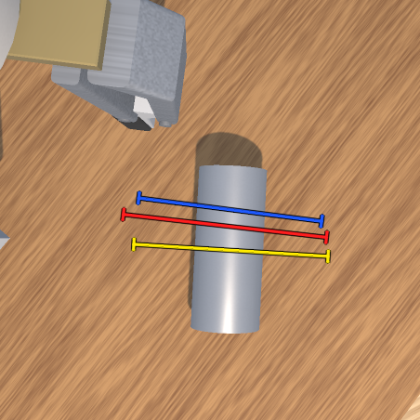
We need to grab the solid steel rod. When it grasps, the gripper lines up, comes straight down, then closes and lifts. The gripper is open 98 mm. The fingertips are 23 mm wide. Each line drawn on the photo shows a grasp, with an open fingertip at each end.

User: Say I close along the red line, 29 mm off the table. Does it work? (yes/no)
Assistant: no
